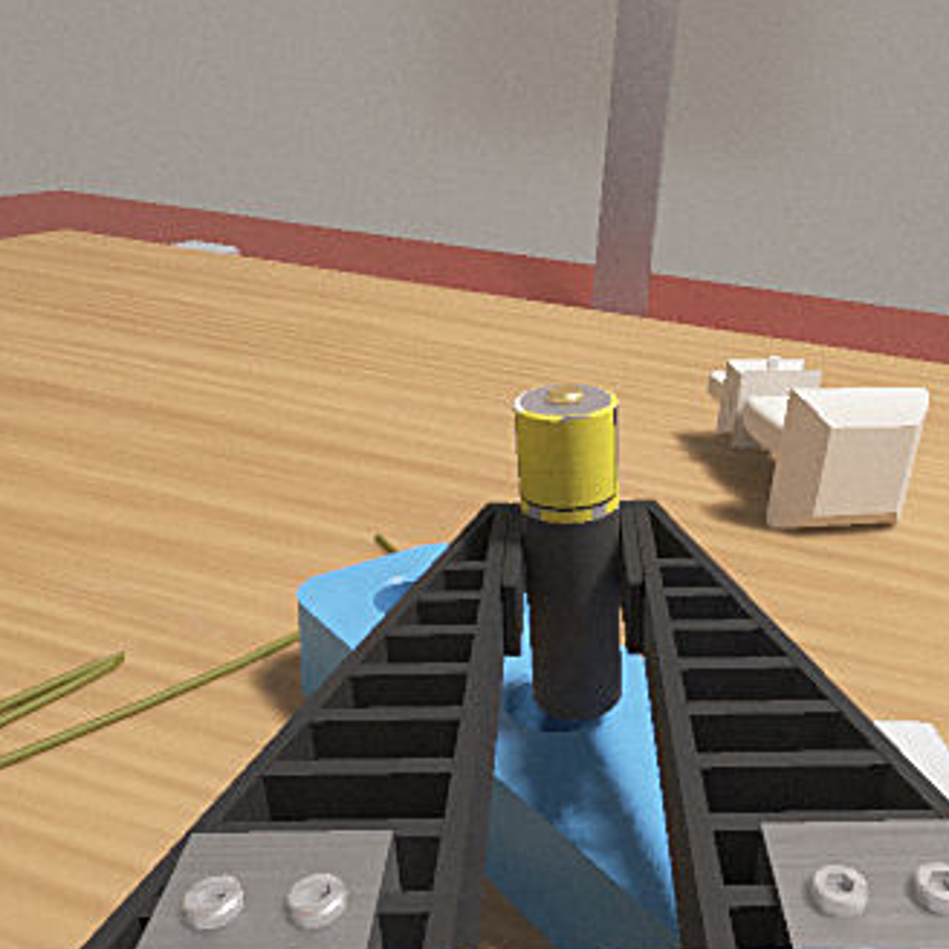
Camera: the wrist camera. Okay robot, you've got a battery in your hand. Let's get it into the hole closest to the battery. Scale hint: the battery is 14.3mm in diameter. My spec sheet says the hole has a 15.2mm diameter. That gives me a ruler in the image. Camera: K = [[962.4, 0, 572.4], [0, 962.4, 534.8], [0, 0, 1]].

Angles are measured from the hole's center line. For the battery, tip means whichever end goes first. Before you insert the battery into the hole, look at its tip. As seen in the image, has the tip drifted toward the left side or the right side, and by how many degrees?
The right side, 7 degrees
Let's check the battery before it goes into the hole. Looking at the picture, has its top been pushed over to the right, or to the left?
Left
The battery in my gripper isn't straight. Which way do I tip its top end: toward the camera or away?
Away from the camera.
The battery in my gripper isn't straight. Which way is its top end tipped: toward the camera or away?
Toward the camera.
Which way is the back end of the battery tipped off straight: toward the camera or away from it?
The back end is tipped toward the camera.
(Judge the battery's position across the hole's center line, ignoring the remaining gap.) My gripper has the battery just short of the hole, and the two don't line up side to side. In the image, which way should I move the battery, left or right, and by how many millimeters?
Left, 4.1 mm
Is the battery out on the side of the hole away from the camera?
No
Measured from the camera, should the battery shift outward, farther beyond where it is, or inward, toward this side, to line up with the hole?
Outward
